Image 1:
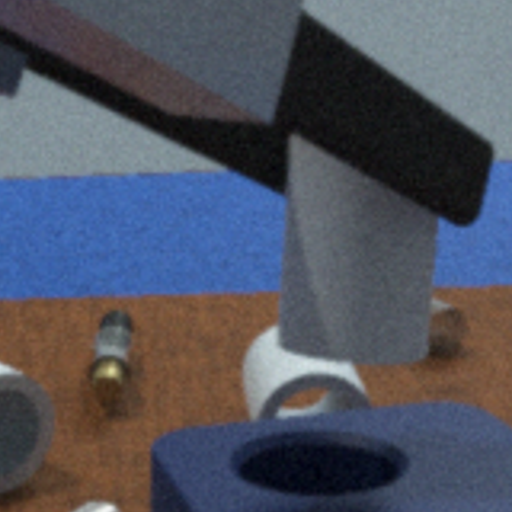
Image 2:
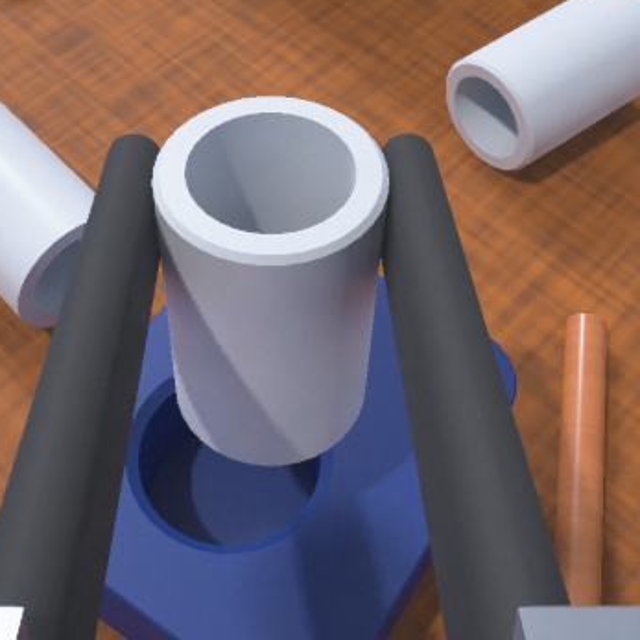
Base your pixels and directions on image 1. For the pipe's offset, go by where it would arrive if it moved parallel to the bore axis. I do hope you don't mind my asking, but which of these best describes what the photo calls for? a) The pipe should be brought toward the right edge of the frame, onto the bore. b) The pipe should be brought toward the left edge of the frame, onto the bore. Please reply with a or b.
b

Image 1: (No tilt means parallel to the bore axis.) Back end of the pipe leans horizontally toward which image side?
Right

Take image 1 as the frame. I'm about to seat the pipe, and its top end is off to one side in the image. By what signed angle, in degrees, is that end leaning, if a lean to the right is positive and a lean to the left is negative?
3°

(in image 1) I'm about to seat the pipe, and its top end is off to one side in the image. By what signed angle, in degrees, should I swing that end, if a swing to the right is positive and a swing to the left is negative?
-3°

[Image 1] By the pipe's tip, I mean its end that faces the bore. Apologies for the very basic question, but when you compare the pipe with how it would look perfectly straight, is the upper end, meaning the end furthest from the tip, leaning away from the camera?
Yes

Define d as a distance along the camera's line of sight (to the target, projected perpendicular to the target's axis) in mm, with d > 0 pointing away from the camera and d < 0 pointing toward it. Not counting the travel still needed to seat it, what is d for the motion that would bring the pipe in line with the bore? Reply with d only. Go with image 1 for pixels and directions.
3.4
